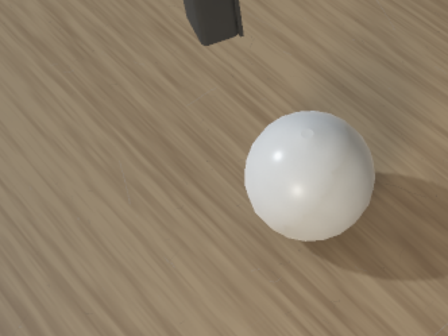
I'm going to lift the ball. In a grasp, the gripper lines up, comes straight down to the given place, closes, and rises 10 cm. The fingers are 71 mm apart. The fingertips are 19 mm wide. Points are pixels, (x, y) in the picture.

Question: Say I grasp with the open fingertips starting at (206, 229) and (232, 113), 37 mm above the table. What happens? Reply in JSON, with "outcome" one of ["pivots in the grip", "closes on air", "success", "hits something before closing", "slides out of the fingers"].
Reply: {"outcome": "closes on air"}
